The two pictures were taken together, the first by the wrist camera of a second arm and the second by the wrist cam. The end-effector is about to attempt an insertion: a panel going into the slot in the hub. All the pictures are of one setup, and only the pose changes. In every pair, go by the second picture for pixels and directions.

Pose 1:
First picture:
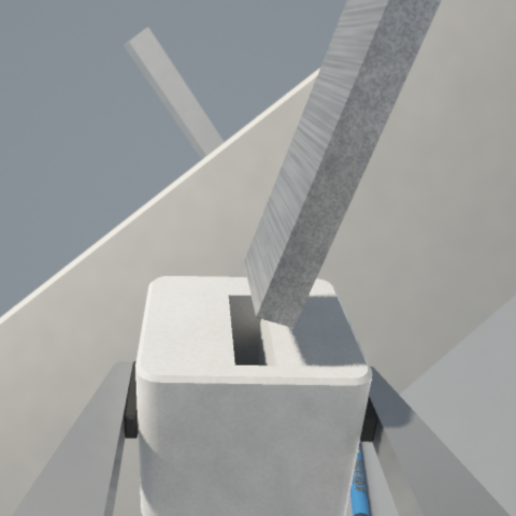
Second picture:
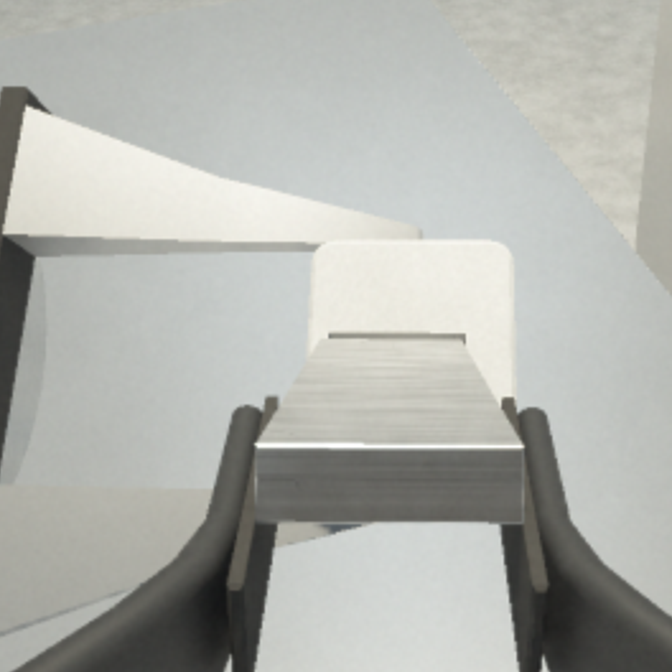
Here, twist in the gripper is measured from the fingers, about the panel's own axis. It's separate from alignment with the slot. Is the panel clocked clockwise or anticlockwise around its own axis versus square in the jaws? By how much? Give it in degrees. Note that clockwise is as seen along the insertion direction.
0°
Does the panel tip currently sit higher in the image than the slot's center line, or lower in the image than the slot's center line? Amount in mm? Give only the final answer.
2.4 mm lower
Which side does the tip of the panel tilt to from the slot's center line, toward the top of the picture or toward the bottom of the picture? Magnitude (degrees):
18° up

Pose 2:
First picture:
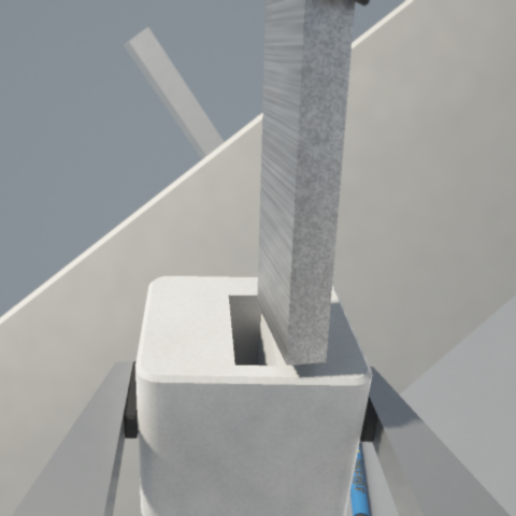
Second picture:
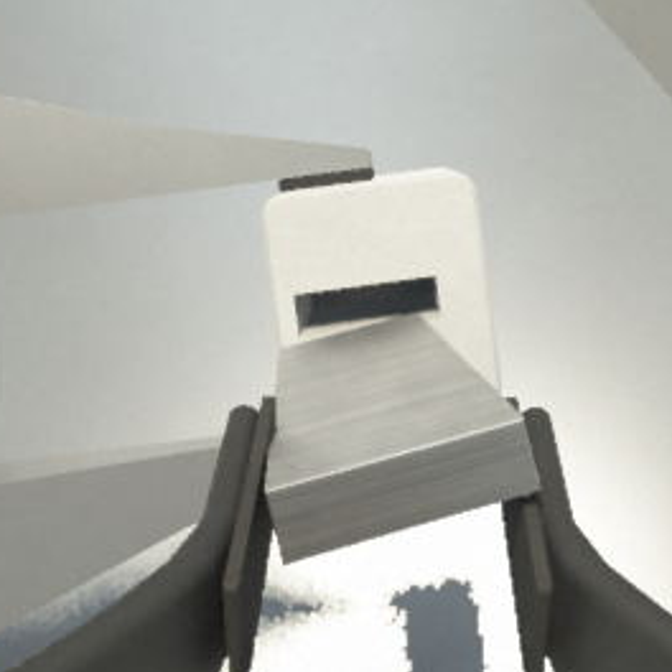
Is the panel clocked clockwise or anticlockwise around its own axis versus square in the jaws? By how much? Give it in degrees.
14° anticlockwise
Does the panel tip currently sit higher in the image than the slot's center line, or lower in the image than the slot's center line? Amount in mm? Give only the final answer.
7.2 mm lower
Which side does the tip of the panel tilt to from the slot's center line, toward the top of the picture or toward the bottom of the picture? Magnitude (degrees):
2° down

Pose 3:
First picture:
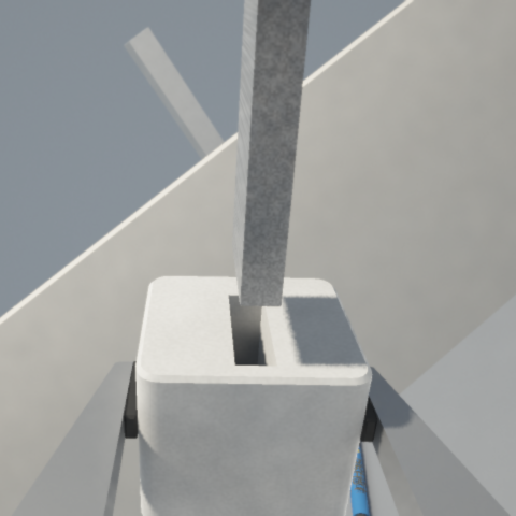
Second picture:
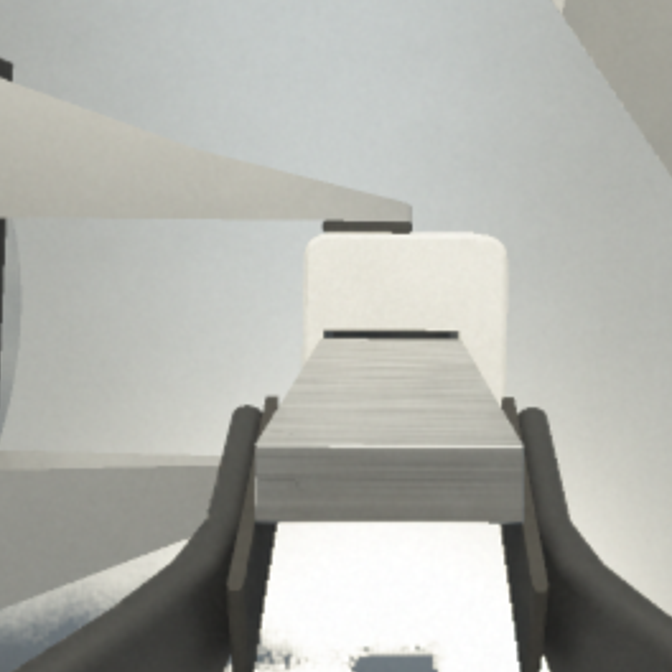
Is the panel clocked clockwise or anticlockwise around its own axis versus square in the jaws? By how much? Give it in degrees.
0°
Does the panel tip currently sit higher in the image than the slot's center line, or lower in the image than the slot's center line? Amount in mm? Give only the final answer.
0.0 mm
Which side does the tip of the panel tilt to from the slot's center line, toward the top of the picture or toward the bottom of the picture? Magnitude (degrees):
0°

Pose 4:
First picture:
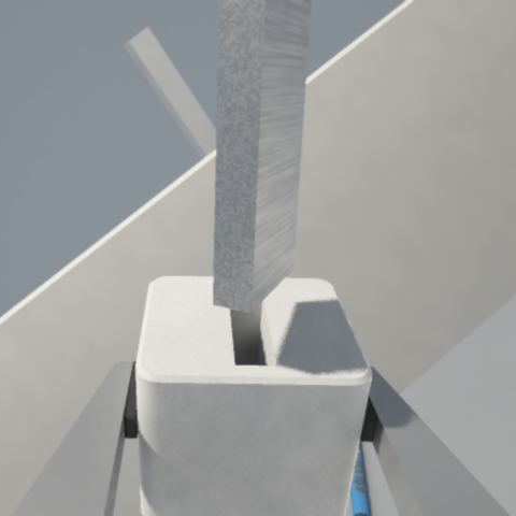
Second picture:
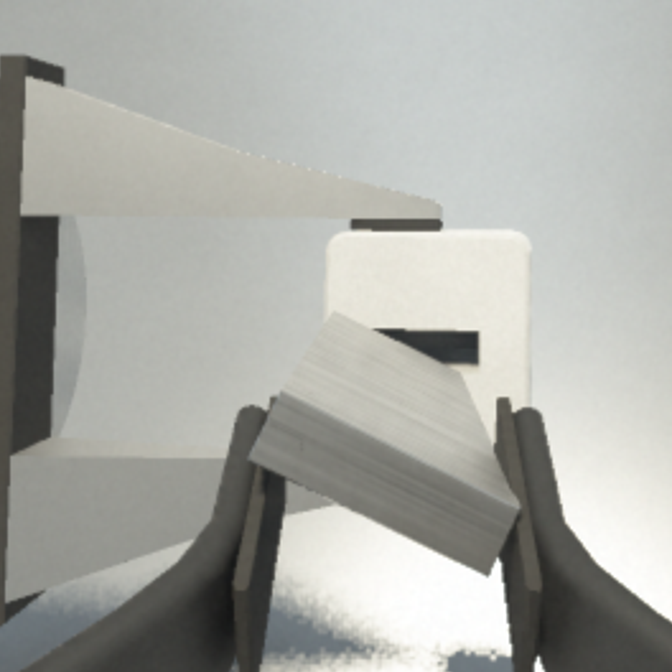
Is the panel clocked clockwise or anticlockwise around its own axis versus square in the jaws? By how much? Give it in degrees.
25° clockwise
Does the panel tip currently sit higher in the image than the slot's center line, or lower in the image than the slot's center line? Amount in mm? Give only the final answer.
0.3 mm lower
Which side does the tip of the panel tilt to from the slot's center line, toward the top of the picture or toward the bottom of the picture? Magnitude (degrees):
0°

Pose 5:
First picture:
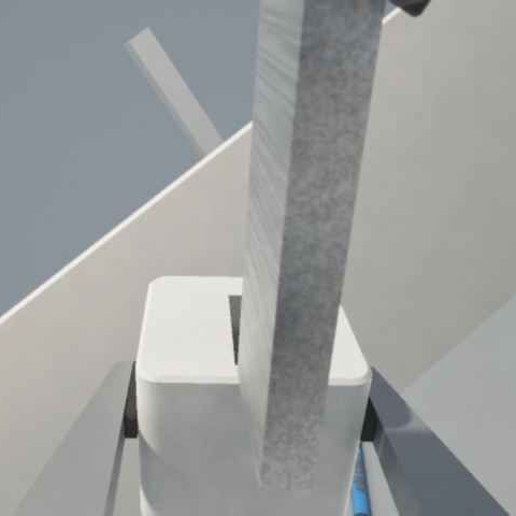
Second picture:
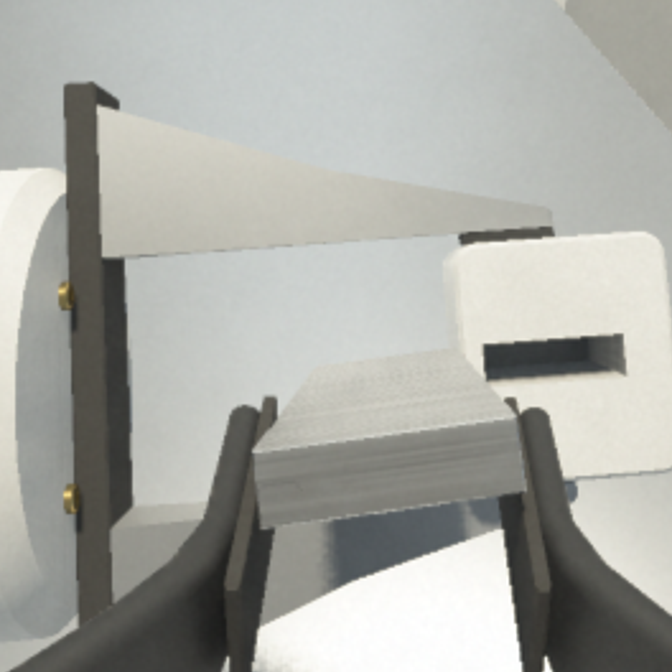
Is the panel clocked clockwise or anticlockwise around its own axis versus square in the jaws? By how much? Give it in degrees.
8° anticlockwise
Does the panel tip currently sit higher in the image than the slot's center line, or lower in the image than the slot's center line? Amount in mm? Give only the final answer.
2.5 mm lower
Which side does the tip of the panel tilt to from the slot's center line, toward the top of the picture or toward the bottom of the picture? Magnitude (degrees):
0°
